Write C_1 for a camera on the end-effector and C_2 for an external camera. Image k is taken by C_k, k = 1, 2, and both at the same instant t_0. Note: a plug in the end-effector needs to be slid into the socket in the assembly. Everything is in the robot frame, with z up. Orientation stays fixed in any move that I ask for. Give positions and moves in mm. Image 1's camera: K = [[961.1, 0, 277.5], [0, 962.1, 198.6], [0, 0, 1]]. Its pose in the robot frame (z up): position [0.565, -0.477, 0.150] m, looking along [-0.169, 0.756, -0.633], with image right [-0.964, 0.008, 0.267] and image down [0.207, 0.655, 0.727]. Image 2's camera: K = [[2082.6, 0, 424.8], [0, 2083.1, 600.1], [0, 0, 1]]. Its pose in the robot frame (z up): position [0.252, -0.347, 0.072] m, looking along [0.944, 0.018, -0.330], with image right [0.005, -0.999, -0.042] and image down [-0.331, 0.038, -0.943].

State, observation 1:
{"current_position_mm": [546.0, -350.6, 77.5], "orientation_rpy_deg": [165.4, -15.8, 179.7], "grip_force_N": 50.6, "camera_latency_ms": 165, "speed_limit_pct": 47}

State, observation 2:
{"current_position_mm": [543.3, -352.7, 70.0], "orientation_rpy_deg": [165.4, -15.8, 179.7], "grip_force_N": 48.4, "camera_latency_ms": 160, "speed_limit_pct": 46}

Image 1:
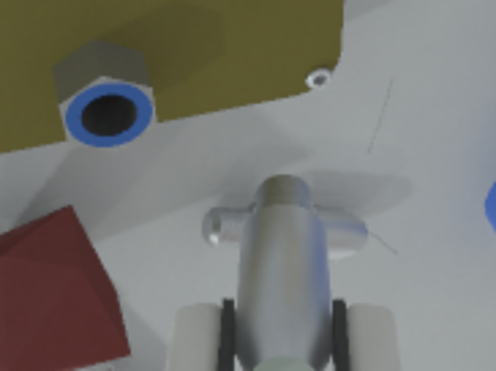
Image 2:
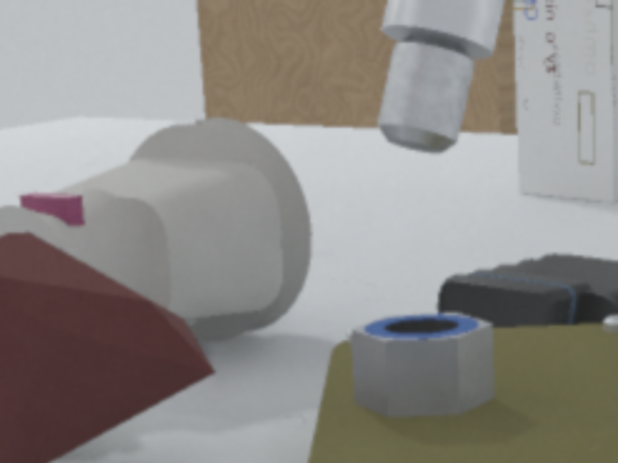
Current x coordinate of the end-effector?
543.3 mm

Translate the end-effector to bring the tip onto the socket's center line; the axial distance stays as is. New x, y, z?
[571.2, -352.1, 70.0]

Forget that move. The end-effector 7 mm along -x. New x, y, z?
[536.3, -352.7, 70.0]

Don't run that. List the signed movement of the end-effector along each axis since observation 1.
[-2.7, -2.1, -7.5]
